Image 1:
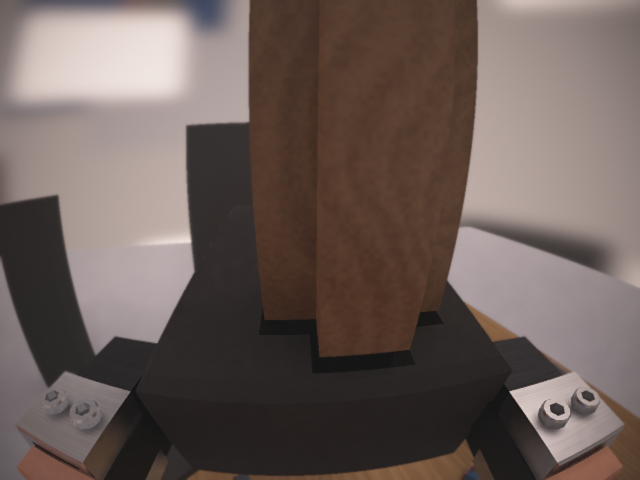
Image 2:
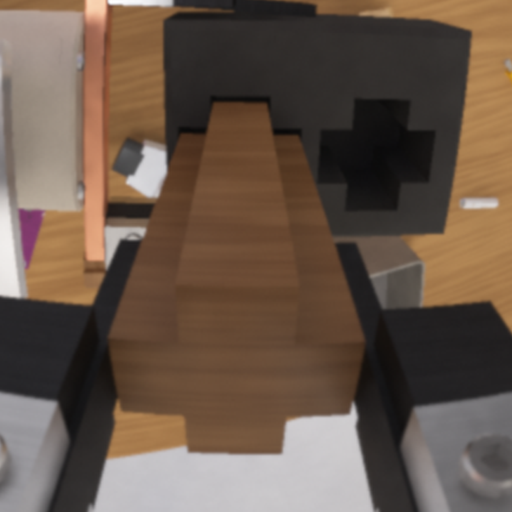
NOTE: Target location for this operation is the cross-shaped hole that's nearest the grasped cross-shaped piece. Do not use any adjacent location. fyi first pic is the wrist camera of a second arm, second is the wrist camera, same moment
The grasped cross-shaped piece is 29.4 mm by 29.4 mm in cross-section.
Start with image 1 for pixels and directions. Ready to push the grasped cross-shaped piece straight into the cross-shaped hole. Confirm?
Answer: Yes. It's lined up and straight, so push it straight in.
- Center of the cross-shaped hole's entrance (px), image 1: [349, 304]
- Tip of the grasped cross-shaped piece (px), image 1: [350, 294]
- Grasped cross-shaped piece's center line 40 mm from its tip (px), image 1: [362, 49]
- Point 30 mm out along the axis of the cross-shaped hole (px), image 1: [359, 132]
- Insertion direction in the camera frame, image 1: [-0.01, 0.91, 0.42]
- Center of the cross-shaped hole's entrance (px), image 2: [239, 156]
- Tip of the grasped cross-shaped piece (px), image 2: [239, 159]
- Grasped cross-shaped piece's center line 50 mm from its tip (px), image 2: [237, 266]
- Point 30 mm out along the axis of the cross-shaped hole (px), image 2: [238, 207]
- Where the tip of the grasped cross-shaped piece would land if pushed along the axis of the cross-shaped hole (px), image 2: [239, 156]
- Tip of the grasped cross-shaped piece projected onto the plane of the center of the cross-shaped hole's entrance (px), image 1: [349, 304]
